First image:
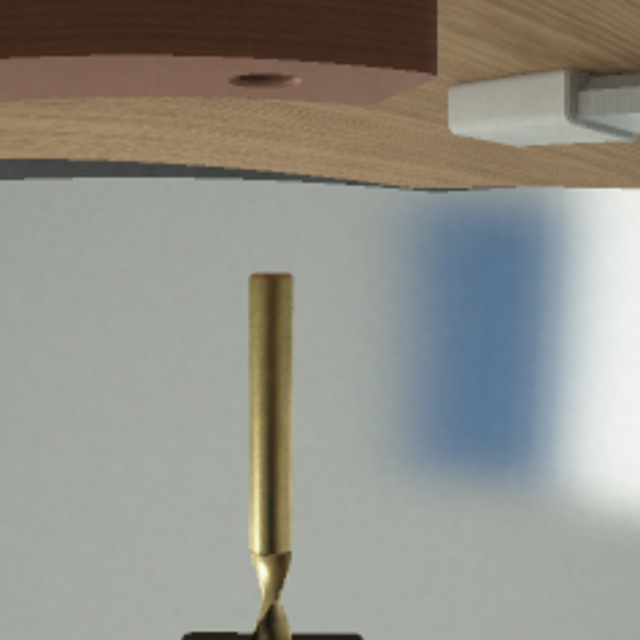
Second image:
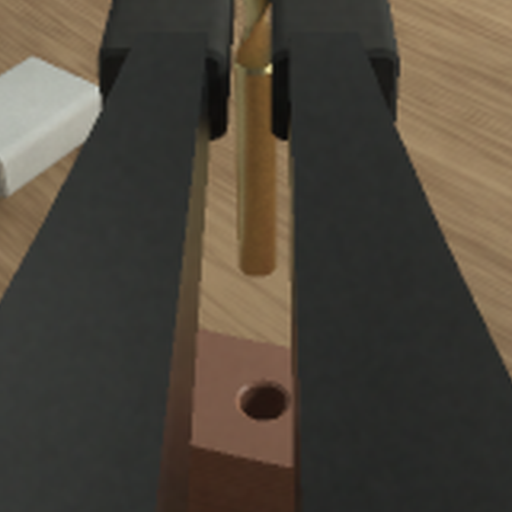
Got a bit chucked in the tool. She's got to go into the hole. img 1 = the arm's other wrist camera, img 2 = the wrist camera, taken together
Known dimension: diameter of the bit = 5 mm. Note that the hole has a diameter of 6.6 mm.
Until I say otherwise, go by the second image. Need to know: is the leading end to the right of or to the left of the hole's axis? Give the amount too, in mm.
left, 1 mm
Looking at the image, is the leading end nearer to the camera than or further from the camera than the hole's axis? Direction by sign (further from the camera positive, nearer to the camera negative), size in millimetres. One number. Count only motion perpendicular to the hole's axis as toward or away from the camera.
6
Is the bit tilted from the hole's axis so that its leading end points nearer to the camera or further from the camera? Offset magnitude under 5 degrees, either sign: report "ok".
ok
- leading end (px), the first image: [271, 273]
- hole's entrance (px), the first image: [265, 81]
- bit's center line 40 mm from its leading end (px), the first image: [271, 608]
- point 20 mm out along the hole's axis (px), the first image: [264, 264]
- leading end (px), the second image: [257, 267]
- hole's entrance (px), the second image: [263, 400]
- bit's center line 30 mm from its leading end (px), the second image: [255, 79]
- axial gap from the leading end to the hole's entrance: 21 mm
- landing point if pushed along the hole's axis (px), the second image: [258, 369]
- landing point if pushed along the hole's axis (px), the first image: [272, 91]
